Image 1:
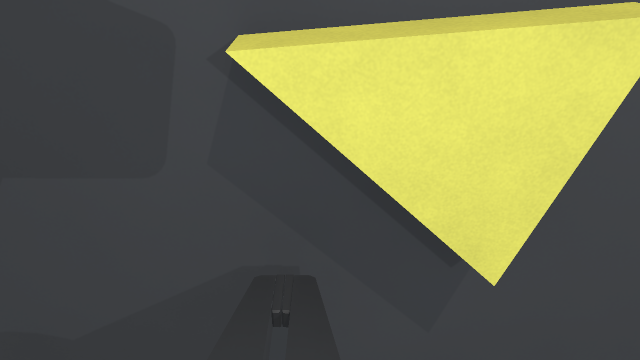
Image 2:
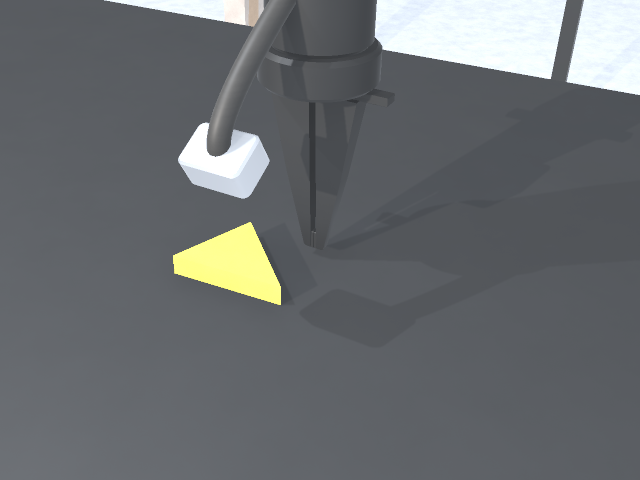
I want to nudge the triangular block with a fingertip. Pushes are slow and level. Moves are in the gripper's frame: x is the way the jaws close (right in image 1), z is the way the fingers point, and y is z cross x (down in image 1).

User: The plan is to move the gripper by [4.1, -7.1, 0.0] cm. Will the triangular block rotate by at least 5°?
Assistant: Yes

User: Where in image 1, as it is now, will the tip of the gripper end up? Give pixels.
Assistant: [480, 4]

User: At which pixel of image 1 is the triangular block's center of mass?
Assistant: [457, 121]

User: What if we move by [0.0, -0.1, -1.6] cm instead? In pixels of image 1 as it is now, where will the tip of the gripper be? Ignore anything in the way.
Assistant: [280, 321]

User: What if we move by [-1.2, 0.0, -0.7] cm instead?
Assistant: [236, 300]

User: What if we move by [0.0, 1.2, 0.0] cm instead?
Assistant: [287, 314]
